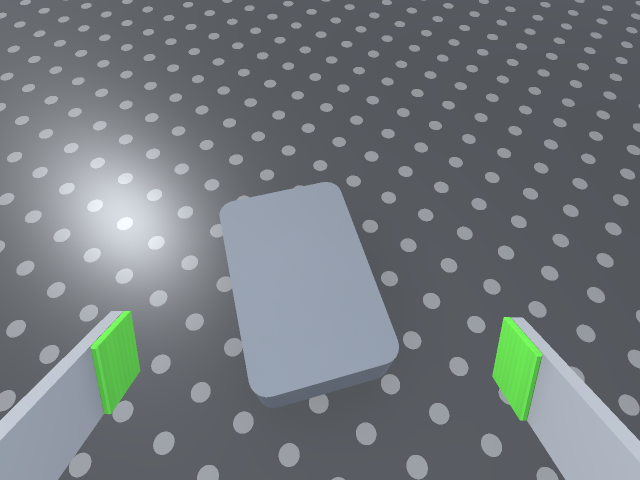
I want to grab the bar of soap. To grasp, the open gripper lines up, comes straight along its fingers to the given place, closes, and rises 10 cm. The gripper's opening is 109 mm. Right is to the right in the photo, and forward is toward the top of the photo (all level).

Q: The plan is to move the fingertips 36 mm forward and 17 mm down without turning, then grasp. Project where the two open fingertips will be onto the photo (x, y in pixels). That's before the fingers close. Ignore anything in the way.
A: [174, 260] and [457, 264]

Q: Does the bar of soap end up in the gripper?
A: Yes

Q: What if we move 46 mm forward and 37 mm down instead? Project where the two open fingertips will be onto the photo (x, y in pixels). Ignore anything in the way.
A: [193, 263] and [439, 267]

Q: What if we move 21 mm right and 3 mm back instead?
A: [206, 352] and [570, 357]

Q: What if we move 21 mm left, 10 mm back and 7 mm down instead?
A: [69, 379] and [427, 385]

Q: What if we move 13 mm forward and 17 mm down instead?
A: [163, 320] and [469, 325]

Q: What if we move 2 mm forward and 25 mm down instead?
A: [164, 354] and [468, 359]
